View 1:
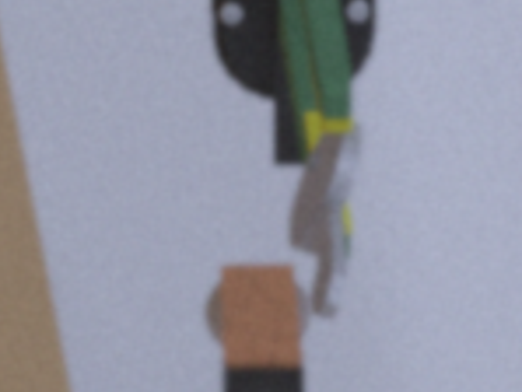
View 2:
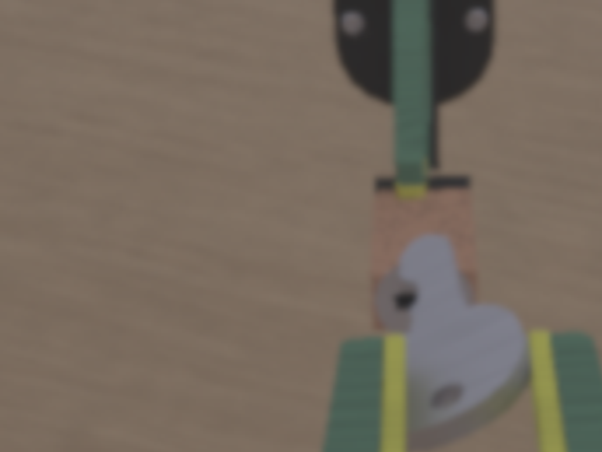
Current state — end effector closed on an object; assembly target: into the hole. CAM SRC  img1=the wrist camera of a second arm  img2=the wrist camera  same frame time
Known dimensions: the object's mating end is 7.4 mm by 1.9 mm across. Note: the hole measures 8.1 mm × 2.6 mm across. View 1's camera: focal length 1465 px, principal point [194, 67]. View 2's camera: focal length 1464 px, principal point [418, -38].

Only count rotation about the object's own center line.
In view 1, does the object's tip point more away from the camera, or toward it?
toward

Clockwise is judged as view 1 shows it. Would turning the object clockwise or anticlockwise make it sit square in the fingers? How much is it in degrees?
23 deg anticlockwise

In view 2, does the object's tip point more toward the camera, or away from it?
away

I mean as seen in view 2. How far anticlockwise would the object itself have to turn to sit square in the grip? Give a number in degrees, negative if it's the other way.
-23
